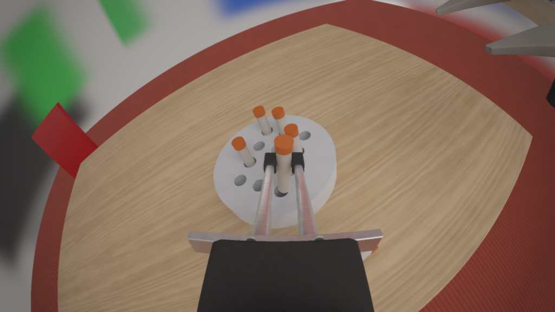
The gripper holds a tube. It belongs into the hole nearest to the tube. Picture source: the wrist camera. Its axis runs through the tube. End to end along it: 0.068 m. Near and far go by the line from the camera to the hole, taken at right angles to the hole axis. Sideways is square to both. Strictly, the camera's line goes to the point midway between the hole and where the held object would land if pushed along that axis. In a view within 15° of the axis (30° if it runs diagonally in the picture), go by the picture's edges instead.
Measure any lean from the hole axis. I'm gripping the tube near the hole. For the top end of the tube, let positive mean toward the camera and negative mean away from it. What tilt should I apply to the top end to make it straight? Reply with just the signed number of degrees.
-5
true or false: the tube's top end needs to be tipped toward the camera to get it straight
false
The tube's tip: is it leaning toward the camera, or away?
away
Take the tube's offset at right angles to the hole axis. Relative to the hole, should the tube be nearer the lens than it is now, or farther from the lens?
Farther
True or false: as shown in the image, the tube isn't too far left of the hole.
True
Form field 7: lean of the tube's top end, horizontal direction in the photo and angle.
Right, 12°
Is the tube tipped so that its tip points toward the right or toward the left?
Its tip points toward the left.
